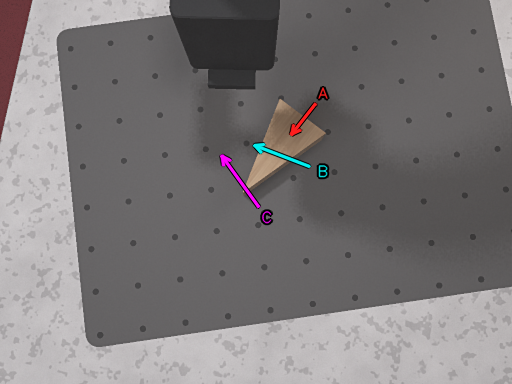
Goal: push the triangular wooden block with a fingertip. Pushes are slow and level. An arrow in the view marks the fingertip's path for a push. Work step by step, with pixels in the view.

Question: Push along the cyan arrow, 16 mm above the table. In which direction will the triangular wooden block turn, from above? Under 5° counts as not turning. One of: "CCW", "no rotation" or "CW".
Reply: Center of mass: [282, 144]
Path: [309, 166] to [254, 145]
Looking along the push, its line passes 10 mm left of the center of mass.
Pushing on the left turns it clockwise.
Answer: CW
